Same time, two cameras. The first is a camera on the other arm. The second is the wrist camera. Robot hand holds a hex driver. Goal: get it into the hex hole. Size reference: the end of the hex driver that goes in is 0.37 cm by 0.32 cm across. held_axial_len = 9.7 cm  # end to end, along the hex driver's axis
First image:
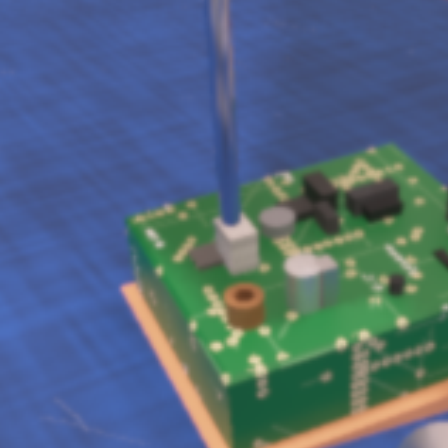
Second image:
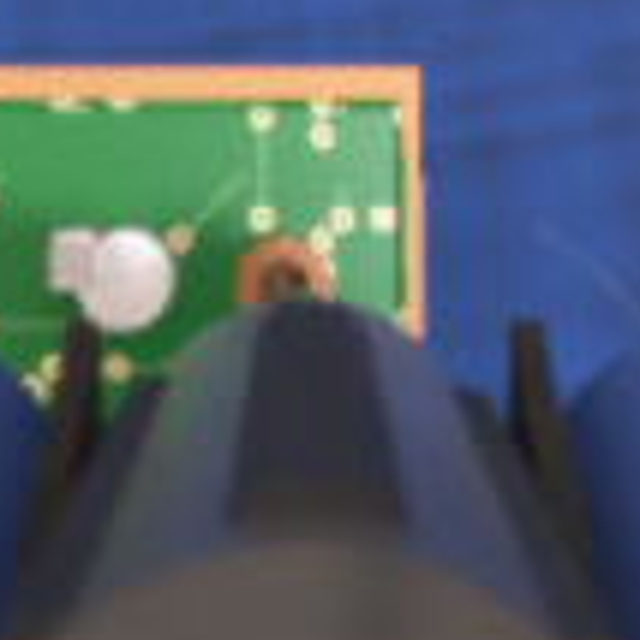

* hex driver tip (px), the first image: (230, 222)
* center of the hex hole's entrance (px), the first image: (243, 295)
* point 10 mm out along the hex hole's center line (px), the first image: (240, 250)
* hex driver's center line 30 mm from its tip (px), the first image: (219, 49)
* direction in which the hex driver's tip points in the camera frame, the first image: [0.04, 0.79, 0.61]
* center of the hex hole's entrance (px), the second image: (283, 287)
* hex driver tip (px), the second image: (305, 314)
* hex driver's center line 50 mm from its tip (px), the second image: (305, 472)
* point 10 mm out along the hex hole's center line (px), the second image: (286, 298)
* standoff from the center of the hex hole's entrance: 15.8 mm
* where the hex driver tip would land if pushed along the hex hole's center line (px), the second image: (299, 294)
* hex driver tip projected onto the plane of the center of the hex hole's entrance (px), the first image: (236, 295)
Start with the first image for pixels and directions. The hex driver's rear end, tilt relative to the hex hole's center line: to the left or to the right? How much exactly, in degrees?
right, 1°
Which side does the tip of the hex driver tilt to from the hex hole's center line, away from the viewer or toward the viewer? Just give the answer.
toward
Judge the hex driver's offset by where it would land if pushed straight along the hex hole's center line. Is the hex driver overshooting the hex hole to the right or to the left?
left
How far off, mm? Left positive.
1.3 mm
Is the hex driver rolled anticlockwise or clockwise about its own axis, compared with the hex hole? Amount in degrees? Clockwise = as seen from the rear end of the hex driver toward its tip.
Unclear from this view: probably between 28° clockwise and 0°. I'd look again from closer, or from another side.
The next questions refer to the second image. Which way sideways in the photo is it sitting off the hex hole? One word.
right
